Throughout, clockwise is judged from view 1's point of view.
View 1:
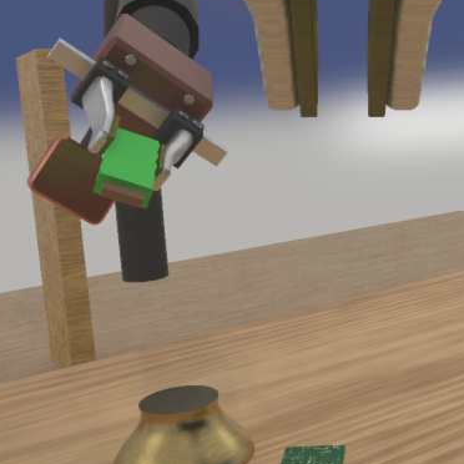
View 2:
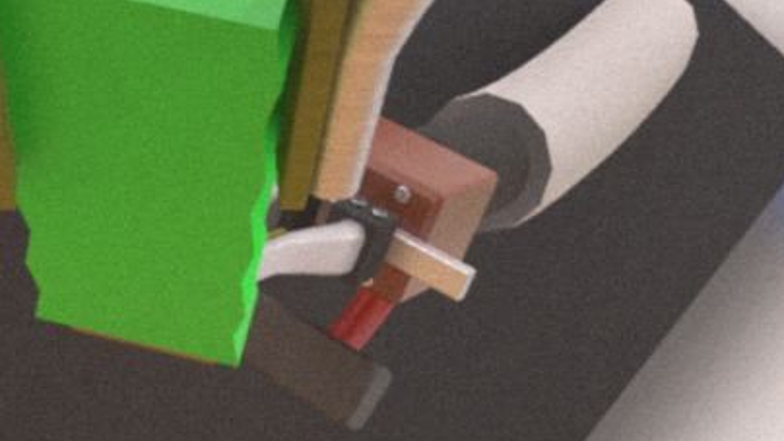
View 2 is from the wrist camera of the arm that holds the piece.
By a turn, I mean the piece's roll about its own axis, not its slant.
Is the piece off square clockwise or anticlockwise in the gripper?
anticlockwise
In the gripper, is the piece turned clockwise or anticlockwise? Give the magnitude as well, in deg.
anticlockwise, 16°
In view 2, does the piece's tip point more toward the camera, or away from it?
away
